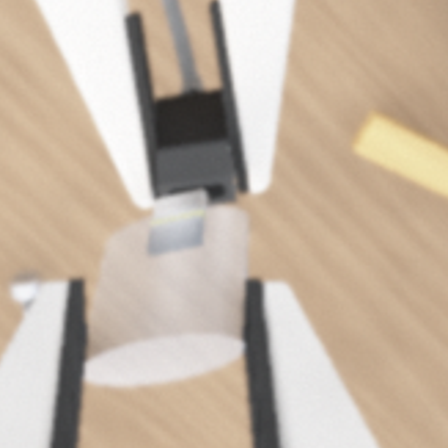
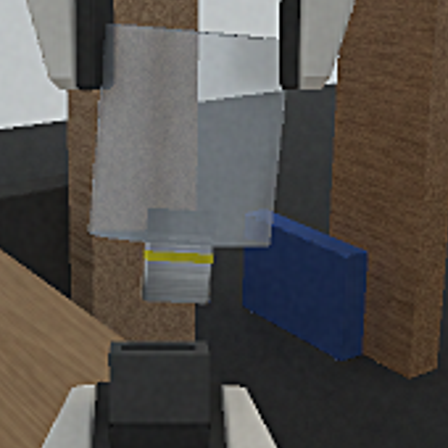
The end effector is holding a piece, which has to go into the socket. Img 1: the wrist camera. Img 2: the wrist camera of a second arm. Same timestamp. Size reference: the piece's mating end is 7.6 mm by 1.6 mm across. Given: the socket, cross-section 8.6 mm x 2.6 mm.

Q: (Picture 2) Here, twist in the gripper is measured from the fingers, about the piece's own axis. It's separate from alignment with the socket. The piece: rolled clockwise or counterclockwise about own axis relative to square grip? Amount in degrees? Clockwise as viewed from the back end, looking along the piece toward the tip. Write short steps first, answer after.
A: Across its tip, its midline runs from (139, 299) to (208, 302)
Square in the fingers, that would run from (140, 296) to (209, 305)
So it's rolled about 20° counterclockwise
Final answer: counterclockwise, 20°

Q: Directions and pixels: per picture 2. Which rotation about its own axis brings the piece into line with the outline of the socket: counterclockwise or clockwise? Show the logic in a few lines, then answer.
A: Across its tip, its midline runs from (139, 299) to (208, 302)
Matched to the socket, that would run from (139, 297) to (209, 304)
So it's rolled about 10° counterclockwise
Final answer: clockwise

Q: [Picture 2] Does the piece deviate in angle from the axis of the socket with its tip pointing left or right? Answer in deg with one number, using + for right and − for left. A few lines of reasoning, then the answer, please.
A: Tip at (174, 300)
20 mm back along its center line: (192, 116)
If it were straight, that would be at (174, 115)
The difference has a component of 17.7 px right
At about 9.46 px/mm, that's 17.7 / 9.46 = 1.9 mm
Its back end leans asin(1.9 / 20) = 5° that way, so its tip points left
Final answer: -5

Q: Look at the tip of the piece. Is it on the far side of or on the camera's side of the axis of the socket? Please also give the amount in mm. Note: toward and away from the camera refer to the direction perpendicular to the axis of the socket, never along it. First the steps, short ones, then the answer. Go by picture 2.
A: Picture 2: tip at (174, 300), socket at (158, 347)
Picture 1: tip at (180, 198), socket at (197, 194)
Let g be the gap along the axis, d the offset away from picture 2's camera, and s the offset to the right in picture 2
s ≈ 1.7 mm
In picture 2 it looks 5.0 mm out along the axis: 0.96 g + 0.28 d = 5.0
In picture 1 it looks 0.5 mm out along the axis: 0.63 g + 0.77 d + 0.09 s = 0.5
Solving: g = 6.7 mm, d = -5.0 mm
Final answer: camera's side, 5.0 mm
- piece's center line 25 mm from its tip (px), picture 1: (163, 335)
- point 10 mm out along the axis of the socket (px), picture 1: (199, 240)
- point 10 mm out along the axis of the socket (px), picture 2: (158, 260)
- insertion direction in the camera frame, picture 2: [0.00, 1.00, 0.08]
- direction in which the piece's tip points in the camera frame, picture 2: [-0.09, 0.99, 0.10]
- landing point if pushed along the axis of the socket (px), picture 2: (174, 360)
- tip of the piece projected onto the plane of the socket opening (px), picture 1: (180, 169)
